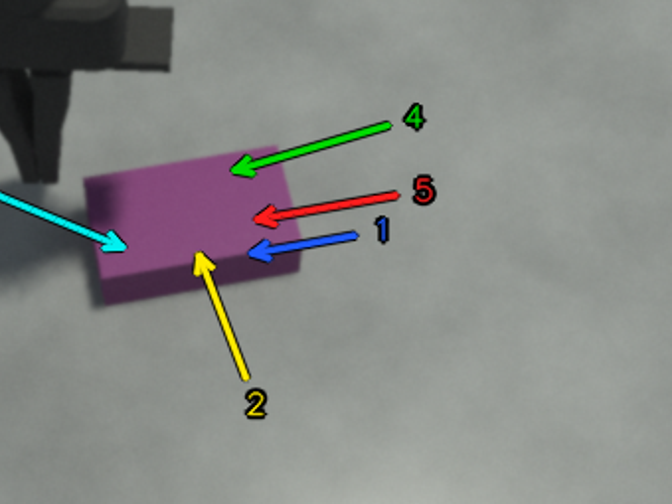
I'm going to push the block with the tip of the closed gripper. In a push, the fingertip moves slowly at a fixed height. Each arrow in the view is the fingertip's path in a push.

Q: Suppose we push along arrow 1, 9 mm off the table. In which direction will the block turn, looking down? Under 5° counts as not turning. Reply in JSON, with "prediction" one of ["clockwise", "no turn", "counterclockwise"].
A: {"prediction": "clockwise"}
